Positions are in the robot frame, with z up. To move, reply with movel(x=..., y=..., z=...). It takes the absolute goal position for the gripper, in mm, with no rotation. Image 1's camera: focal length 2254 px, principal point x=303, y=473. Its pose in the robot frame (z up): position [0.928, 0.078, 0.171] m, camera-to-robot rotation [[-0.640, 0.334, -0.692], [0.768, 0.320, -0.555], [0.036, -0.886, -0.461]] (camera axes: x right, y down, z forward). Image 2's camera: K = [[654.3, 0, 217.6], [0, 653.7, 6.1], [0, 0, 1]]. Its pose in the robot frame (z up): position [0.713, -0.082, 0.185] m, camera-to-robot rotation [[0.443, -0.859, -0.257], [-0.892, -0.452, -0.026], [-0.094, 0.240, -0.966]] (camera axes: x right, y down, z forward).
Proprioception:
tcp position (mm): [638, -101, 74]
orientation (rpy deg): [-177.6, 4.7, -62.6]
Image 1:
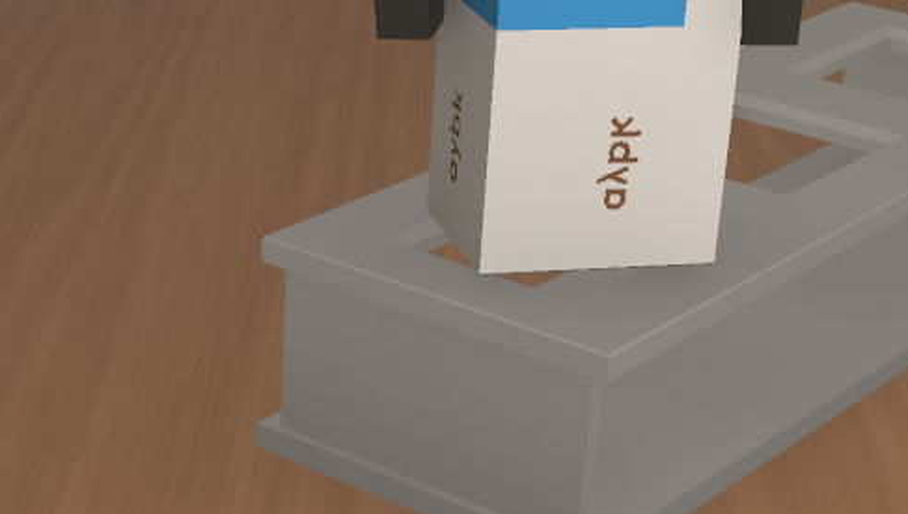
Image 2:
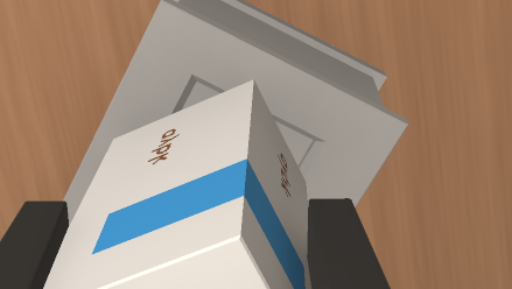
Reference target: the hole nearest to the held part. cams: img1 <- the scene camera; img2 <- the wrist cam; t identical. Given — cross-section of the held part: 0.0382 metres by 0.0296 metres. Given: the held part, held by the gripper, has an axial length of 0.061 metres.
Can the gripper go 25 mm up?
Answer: movel(x=638, y=-101, z=99)
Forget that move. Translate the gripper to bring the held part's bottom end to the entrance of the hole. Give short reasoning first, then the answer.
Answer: Now at [638, -101, 74]
Move by [-5, -5, -2]
x: 638 - 5 = 633
y: -101 - 5 = -106
z: 74 - 2 = 72
So: movel(x=633, y=-106, z=72)
